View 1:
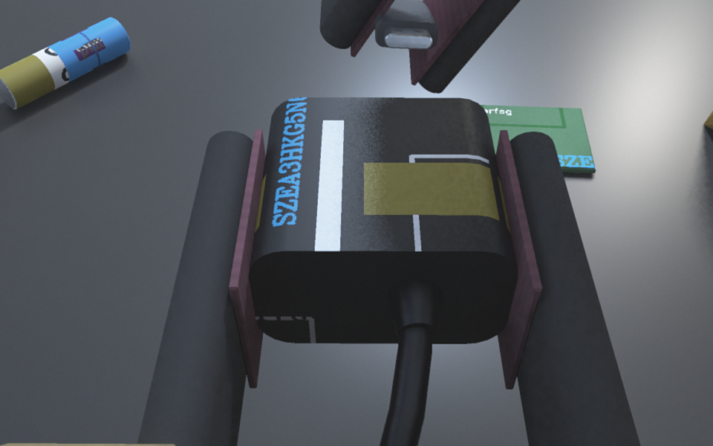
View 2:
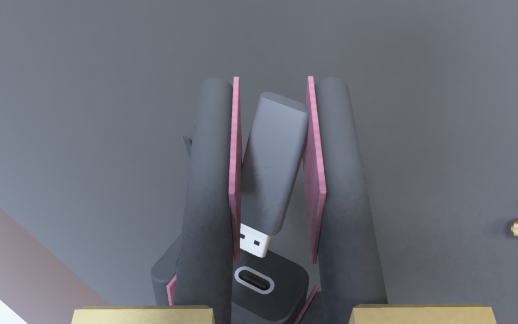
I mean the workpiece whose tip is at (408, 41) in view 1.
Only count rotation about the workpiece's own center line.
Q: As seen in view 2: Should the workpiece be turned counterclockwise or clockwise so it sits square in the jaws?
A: counterclockwise
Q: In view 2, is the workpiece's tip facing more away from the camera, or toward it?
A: away
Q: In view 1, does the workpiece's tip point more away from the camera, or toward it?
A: toward
